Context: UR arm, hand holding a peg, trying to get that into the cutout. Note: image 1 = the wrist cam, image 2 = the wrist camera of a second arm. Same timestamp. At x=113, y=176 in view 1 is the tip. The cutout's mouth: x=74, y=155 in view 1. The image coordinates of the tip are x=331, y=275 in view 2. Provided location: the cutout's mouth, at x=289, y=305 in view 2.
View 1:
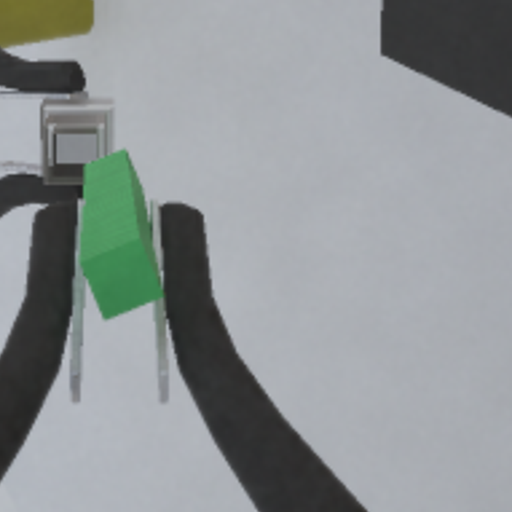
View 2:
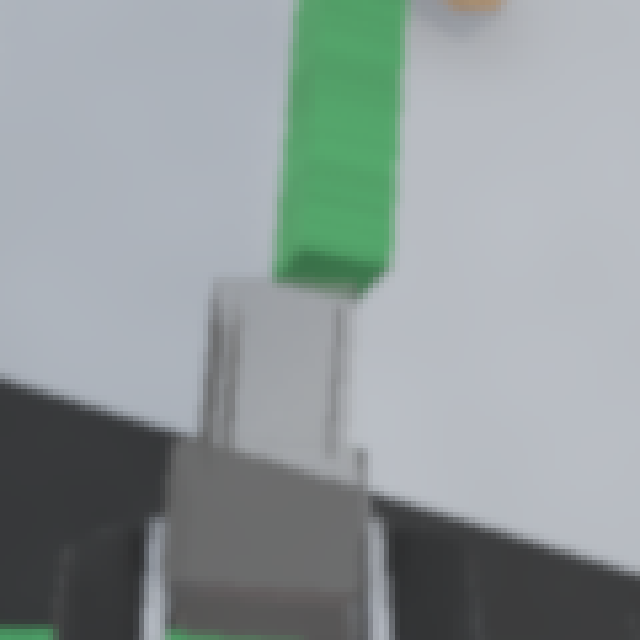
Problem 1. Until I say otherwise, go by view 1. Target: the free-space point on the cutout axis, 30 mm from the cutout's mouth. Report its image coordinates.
x=65, y=195

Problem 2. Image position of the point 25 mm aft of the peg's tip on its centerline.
x=116, y=213

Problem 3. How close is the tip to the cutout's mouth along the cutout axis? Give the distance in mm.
6 mm

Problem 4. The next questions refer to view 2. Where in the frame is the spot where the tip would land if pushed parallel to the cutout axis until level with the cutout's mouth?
x=326, y=340

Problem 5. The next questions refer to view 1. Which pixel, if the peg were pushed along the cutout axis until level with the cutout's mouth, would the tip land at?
x=113, y=169

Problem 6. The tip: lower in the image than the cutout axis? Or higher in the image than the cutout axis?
lower

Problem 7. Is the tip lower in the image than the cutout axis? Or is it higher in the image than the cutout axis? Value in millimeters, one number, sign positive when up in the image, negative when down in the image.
-2

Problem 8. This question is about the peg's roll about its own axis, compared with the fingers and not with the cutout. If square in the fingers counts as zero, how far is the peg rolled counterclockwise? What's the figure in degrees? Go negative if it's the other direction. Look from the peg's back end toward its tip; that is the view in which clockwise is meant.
+22.2

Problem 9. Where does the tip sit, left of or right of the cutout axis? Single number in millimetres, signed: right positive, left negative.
+7

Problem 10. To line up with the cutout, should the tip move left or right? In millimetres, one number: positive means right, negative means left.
-7

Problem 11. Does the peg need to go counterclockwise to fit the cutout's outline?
No

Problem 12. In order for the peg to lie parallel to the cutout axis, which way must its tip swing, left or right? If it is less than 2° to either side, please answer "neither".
neither
